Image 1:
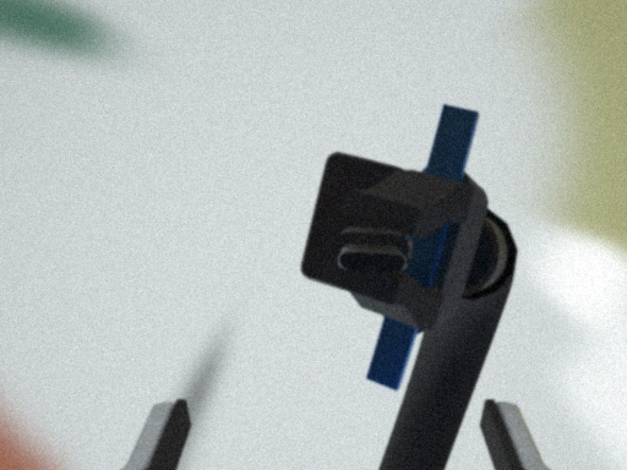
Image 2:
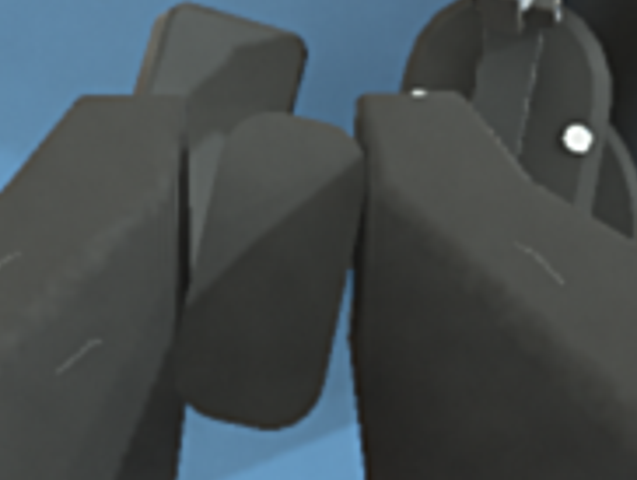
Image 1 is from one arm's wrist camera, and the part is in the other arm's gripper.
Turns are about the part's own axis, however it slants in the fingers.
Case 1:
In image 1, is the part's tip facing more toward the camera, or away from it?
toward

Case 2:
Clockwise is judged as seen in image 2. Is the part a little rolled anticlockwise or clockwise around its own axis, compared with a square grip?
clockwise

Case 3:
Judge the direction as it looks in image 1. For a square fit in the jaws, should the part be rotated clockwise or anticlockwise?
clockwise
